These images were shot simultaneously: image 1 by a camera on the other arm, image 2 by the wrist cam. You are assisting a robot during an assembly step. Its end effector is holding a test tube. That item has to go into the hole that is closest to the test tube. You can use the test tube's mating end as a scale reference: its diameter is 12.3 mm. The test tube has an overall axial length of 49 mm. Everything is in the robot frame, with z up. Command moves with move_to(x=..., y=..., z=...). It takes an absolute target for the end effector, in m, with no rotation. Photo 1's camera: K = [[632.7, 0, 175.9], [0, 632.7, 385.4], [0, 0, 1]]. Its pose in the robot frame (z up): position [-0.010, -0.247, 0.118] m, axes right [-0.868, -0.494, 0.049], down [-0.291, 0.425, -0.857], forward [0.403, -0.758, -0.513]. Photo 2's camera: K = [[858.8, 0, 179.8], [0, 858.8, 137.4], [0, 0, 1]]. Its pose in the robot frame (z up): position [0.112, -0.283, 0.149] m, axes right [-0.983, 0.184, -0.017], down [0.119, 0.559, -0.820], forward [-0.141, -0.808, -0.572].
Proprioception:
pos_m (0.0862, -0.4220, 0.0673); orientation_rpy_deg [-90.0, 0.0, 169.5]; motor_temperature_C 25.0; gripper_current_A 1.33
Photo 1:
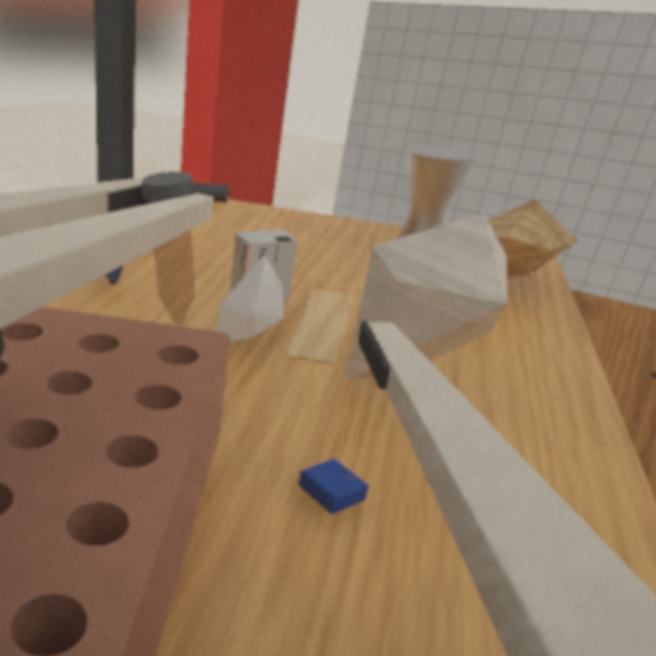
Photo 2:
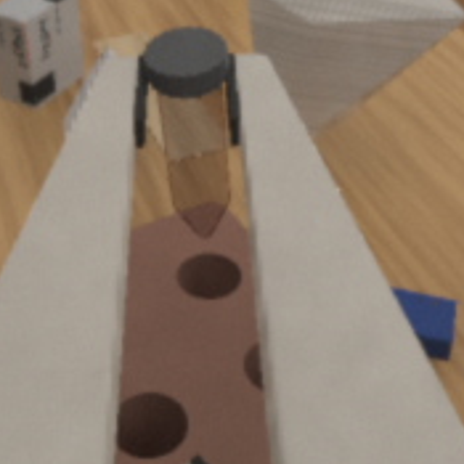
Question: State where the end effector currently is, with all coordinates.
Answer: (0.0862, -0.4220, 0.0673)
